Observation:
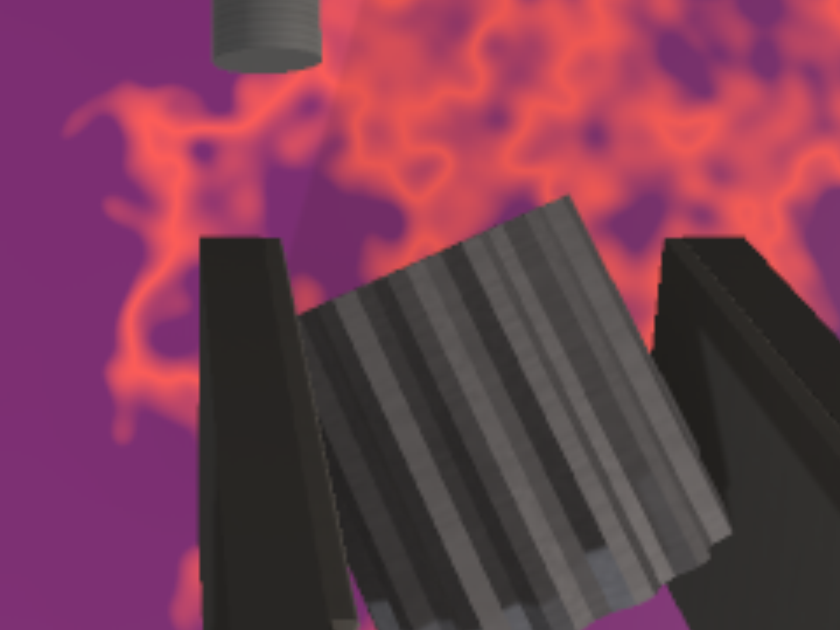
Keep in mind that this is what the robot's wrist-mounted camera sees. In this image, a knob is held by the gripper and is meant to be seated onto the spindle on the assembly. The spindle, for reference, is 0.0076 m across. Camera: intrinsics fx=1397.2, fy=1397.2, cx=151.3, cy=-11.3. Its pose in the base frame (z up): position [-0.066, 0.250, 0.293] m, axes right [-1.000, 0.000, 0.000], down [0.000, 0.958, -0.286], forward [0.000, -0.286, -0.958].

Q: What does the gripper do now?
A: Tilt the knob's back end 23.0° left and 4.5° toward the camera, pivoting on its leading end. Shift the knob 9.0 mm left and 3.2 mm toward the camera. Then push it straight on.
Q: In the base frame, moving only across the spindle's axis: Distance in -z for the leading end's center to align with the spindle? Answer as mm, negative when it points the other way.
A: -1.9
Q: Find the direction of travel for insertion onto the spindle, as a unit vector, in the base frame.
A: [0.00, -1.00, 0.00]
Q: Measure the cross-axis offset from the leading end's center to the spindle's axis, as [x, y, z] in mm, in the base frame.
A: [9.4, 0.0, 1.9]
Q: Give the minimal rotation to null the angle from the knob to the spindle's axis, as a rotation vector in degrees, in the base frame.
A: [1, 0, -23]
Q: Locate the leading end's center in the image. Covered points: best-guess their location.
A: (407, 266)
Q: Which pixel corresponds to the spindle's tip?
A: (267, 61)
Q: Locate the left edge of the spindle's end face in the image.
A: (212, 63)
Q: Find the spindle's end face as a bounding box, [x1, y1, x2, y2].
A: [212, 48, 322, 73]
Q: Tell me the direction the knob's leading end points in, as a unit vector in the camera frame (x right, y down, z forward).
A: [-0.40, -0.89, 0.24]
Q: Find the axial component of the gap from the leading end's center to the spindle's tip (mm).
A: 13.8 mm
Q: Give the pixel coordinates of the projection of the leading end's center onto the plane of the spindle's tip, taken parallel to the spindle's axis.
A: (397, 67)
